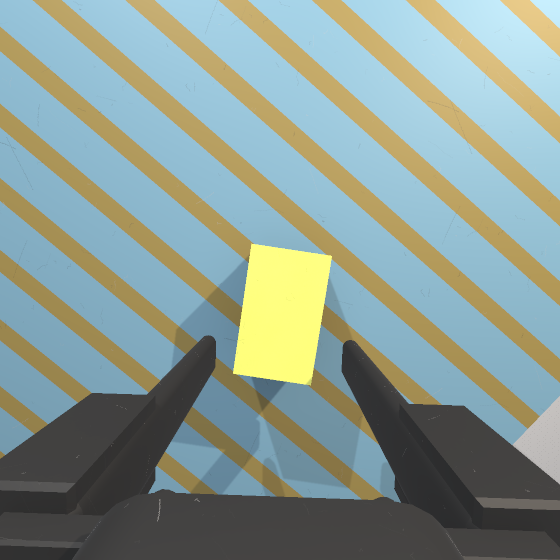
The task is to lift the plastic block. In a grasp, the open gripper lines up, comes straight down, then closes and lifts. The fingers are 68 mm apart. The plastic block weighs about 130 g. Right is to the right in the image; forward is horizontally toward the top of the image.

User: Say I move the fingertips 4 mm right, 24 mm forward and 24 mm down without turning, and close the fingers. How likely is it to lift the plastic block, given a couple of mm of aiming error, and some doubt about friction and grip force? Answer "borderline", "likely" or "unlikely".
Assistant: likely

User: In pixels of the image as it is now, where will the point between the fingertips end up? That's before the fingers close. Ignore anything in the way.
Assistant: (285, 304)

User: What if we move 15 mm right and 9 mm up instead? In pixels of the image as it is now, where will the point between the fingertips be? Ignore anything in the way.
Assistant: (307, 361)

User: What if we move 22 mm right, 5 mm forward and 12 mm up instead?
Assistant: (322, 353)

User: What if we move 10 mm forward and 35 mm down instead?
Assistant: (279, 323)

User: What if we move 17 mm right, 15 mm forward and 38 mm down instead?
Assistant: (304, 314)
